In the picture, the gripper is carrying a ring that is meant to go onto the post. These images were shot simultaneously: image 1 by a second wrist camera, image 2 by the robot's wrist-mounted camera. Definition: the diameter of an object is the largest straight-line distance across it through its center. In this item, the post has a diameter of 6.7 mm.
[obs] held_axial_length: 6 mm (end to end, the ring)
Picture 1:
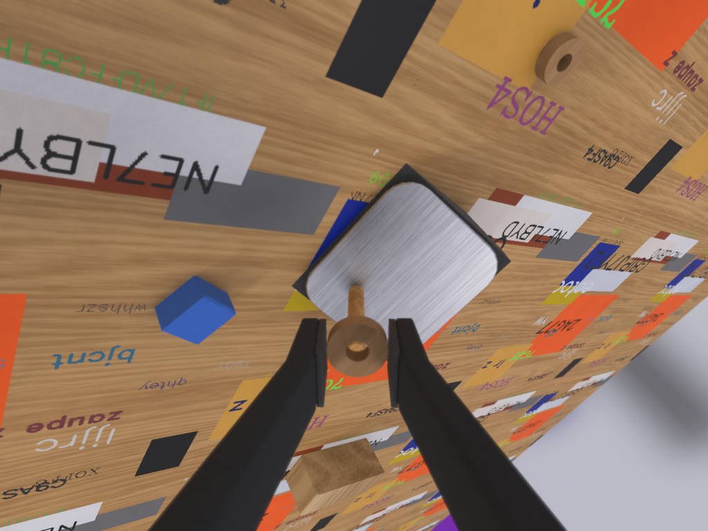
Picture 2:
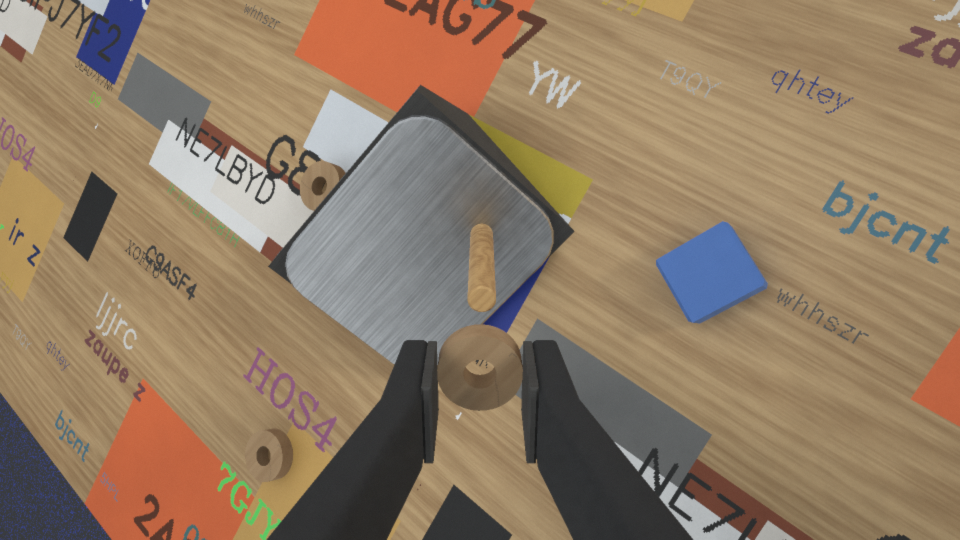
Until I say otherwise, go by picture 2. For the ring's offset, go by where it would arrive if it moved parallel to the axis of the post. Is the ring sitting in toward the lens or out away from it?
out
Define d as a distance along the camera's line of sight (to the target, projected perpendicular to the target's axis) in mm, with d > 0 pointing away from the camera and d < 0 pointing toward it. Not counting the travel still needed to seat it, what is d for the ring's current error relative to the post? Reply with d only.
10.1
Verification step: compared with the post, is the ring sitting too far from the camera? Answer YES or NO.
YES
